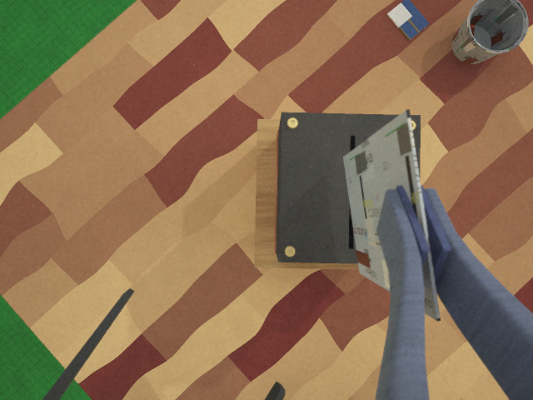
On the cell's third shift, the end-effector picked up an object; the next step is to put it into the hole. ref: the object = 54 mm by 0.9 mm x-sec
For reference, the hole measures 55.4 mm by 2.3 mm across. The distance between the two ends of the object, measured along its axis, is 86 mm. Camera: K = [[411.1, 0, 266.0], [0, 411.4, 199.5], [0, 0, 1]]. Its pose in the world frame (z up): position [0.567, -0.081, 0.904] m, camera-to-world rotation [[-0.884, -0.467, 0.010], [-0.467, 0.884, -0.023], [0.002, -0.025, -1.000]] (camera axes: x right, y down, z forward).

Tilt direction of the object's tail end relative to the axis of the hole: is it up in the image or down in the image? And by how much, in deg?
up, 1°

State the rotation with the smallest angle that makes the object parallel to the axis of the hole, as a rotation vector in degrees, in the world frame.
[-1, 0, 0]

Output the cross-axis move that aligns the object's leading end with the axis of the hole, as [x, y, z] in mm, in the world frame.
[3.2, -10.7, 0.0]

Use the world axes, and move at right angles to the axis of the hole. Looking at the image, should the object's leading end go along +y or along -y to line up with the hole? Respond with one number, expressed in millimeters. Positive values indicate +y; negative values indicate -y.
-10.7

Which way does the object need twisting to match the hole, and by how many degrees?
Clockwise, 9°

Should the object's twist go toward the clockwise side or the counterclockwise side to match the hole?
clockwise

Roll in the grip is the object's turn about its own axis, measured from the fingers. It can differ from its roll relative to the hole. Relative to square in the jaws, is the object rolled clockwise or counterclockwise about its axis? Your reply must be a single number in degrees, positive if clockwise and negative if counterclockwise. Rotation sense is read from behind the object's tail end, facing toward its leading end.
-6

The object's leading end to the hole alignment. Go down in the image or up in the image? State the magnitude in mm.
up, 11.0 mm

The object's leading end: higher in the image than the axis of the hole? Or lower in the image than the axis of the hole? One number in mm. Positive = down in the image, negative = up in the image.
+11.0

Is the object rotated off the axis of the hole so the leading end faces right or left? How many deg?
0°
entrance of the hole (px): (351, 192)
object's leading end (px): (352, 214)
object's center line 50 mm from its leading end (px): (382, 214)
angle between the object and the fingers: 44°
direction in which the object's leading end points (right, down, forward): [0.00, 0.04, 1.00]

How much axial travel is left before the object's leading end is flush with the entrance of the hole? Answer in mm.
Can't tell exactly from nearly end-on: roughly 7 to 28 mm. A side view would help.
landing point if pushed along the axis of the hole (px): (347, 214)
